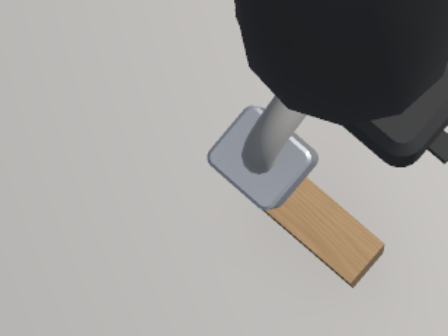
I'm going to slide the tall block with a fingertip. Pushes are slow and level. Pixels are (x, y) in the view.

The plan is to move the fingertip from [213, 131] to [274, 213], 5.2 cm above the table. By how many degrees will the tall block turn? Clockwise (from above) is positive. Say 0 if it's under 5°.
-10
